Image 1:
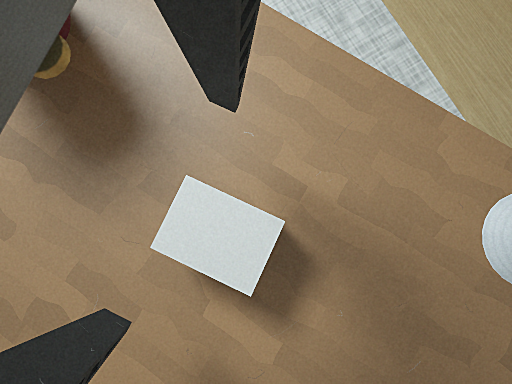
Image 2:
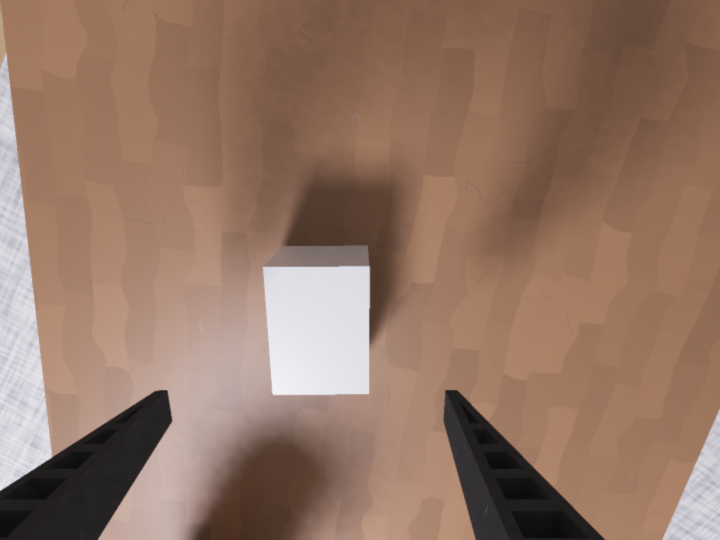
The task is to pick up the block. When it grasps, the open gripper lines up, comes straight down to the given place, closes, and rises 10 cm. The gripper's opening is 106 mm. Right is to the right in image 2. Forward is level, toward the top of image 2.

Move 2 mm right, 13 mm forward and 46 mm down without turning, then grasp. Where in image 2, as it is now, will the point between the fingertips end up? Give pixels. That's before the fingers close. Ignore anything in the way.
(321, 325)

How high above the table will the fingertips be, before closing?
8 mm

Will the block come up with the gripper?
Yes.
